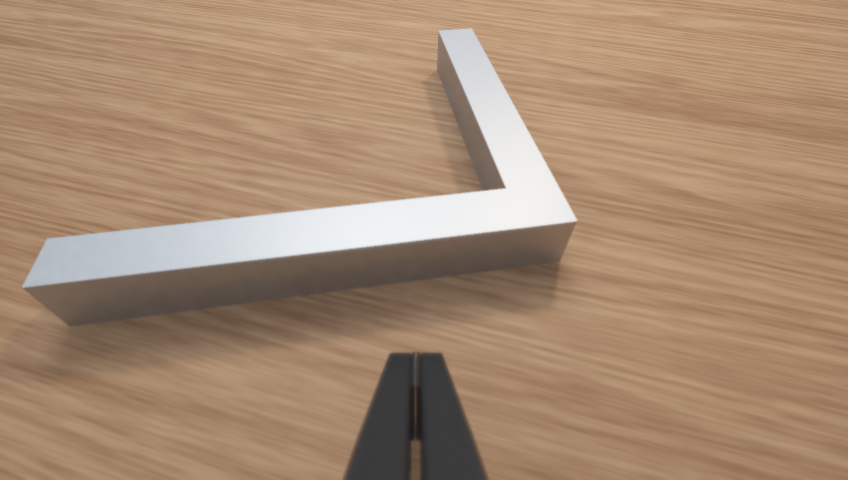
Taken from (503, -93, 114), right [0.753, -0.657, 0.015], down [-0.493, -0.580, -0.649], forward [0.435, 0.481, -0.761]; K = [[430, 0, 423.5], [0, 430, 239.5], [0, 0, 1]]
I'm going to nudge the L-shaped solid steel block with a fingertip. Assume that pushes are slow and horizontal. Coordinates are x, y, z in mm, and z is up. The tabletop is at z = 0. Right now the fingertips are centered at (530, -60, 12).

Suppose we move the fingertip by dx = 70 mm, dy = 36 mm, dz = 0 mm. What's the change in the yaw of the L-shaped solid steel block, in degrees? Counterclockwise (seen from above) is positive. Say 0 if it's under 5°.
14
